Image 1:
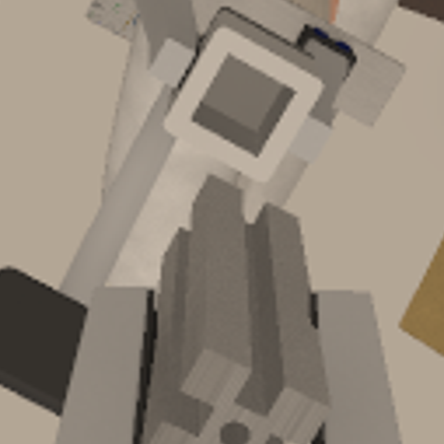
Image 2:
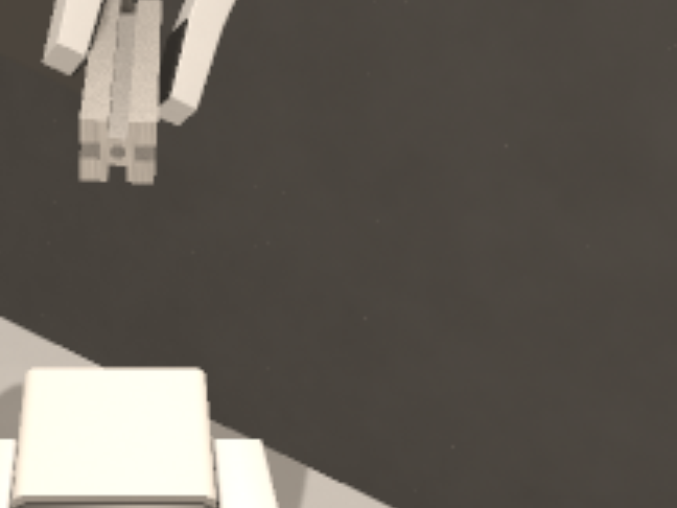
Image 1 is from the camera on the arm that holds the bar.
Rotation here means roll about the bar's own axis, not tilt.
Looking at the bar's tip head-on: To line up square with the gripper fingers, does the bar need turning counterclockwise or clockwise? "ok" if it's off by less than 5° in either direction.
Clockwise
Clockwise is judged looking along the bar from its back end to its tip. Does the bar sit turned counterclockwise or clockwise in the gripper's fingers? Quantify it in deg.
Clockwise, 27°
